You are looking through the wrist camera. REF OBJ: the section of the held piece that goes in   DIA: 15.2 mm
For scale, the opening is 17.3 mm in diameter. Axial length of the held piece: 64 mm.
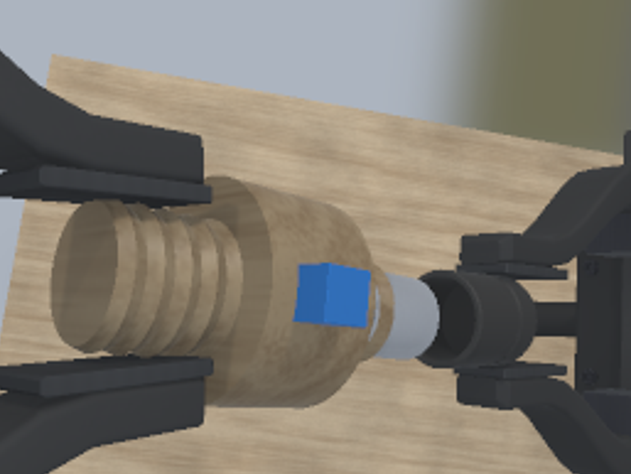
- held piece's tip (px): [408, 318]
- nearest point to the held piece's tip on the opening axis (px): [399, 318]
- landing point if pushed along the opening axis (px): [447, 319]
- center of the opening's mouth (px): [438, 319]

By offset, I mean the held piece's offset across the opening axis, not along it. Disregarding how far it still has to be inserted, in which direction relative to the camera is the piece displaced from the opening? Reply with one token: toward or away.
toward

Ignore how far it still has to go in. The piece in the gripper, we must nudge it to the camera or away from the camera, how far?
Away from the camera, 2.1 mm.
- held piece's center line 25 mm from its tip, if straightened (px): [315, 317]

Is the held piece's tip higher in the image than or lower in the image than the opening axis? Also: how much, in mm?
0.1 mm lower
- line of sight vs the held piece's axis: 41 degrees
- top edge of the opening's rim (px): [438, 275]
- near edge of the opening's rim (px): [475, 319]

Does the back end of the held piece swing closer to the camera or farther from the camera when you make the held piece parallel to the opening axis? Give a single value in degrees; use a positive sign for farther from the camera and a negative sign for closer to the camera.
-4
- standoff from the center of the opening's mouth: 12.7 mm
